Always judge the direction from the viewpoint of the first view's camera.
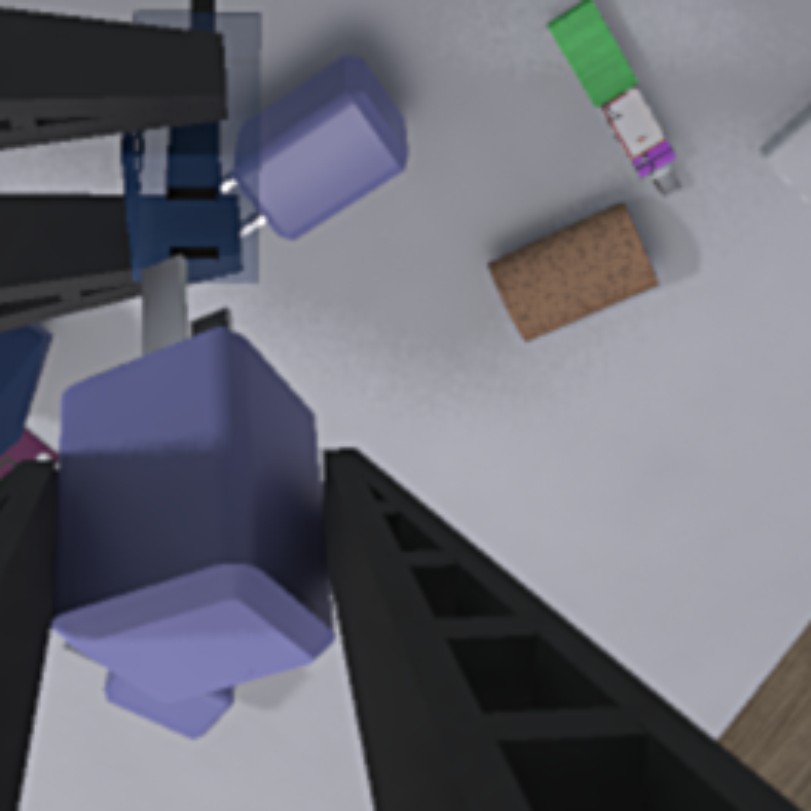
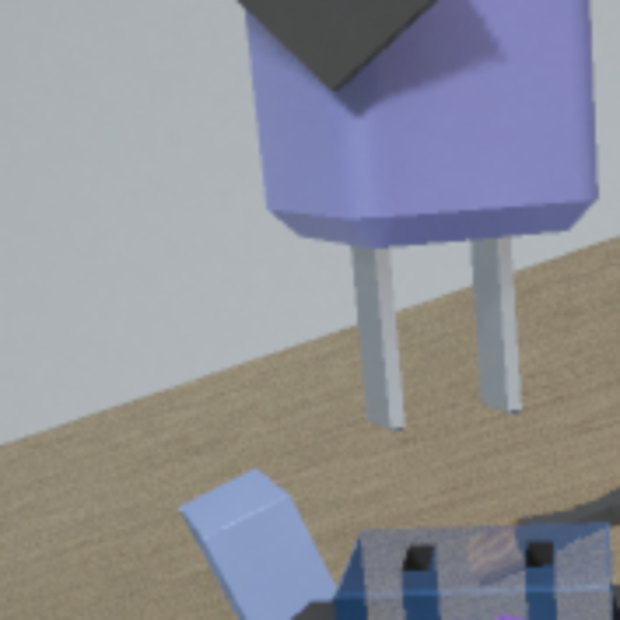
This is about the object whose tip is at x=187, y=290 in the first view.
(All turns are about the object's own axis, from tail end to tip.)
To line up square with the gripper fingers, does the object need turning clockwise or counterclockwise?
Clockwise
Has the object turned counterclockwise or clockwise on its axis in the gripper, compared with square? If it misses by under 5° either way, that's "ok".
Counterclockwise
